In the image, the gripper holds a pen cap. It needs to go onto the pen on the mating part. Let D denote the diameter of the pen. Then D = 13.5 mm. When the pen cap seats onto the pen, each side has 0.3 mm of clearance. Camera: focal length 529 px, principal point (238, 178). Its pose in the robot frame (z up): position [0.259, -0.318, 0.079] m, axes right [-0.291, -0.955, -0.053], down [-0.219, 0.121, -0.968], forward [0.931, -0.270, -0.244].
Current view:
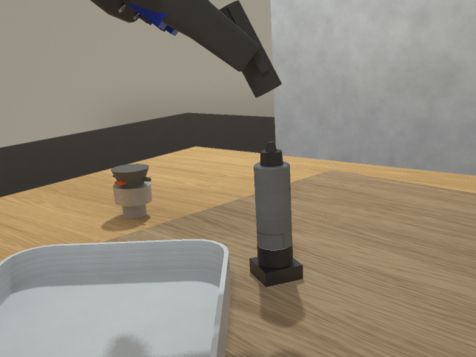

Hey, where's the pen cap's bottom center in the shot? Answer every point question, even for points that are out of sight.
(268, 91)

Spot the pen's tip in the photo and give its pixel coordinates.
(270, 142)

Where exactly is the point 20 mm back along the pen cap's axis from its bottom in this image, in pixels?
(251, 57)

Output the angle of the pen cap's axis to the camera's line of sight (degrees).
88

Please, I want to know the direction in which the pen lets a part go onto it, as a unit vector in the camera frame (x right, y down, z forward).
[0.05, 0.97, 0.24]

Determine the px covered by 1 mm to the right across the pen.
1.8

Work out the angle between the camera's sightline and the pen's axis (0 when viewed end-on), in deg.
80

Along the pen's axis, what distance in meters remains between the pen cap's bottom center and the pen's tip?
0.029 m

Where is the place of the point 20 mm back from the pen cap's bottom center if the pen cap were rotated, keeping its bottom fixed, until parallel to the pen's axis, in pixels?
(267, 53)

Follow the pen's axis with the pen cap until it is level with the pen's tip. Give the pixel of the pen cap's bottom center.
(270, 144)

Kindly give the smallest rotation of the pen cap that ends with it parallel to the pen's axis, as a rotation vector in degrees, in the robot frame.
[23, -11, 0]

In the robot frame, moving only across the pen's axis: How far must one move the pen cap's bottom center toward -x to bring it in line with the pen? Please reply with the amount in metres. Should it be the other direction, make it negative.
-0.006

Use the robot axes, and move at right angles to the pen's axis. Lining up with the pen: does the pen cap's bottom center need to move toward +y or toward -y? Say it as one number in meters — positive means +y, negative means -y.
-0.002

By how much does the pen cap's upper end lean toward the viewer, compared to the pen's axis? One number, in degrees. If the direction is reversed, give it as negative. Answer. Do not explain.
-2

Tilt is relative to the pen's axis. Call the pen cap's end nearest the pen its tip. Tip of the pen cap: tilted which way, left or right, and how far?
25° to the right

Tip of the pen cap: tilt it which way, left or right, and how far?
25° to the left

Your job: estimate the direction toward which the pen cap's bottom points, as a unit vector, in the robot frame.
[-0.18, -0.39, -0.90]

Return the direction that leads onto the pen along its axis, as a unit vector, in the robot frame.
[0.00, 0.00, -1.00]

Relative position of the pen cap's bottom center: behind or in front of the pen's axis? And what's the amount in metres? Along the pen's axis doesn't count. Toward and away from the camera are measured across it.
Unclear from this view: somewhere between 0.015 m in front and 0.002 m in front. A closer look or another angle would help.
